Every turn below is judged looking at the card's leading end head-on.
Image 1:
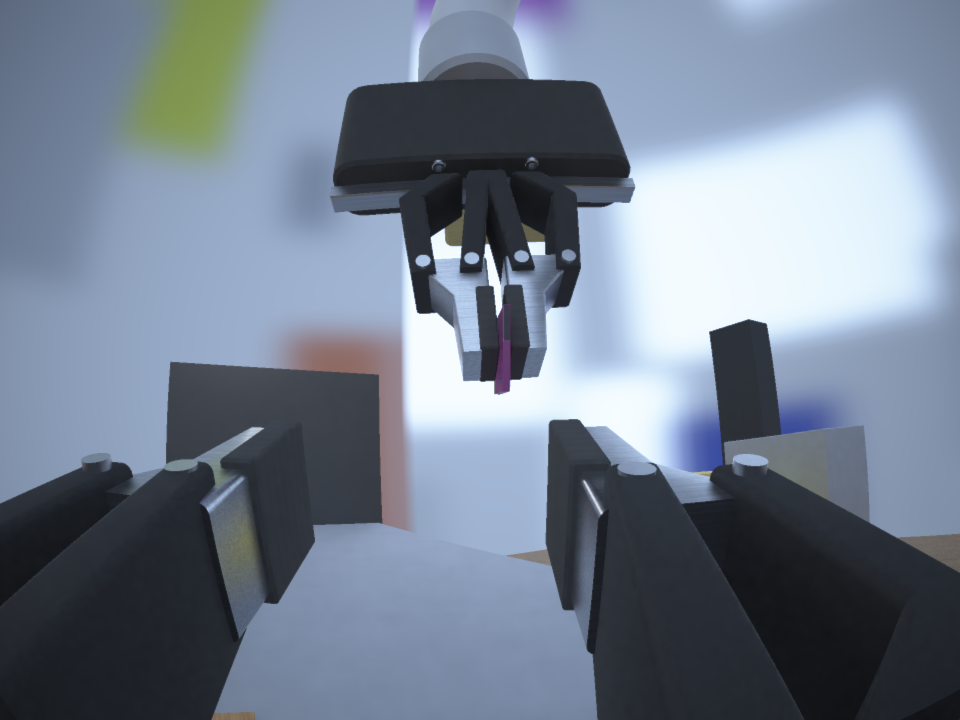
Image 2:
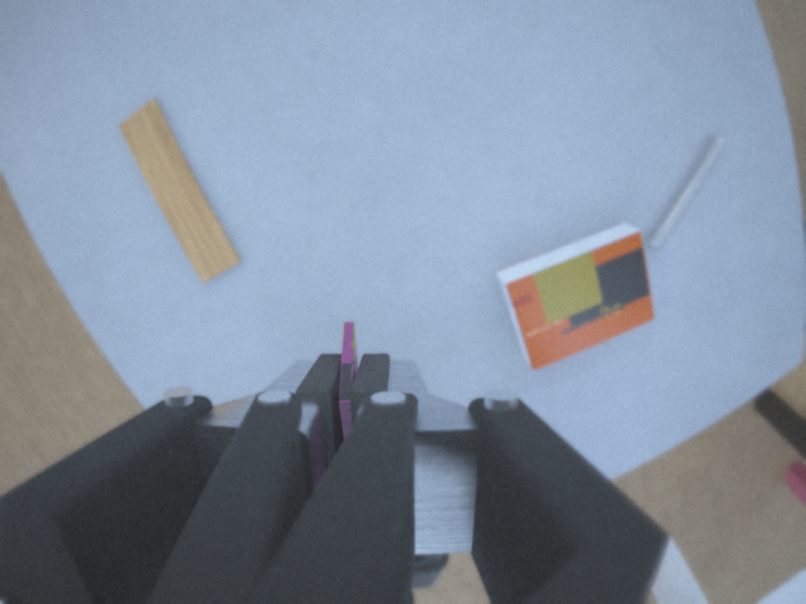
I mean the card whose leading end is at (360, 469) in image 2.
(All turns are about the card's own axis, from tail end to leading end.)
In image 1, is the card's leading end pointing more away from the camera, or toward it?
Toward
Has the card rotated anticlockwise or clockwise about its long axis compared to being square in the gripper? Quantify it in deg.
Clockwise, 4.0 degrees
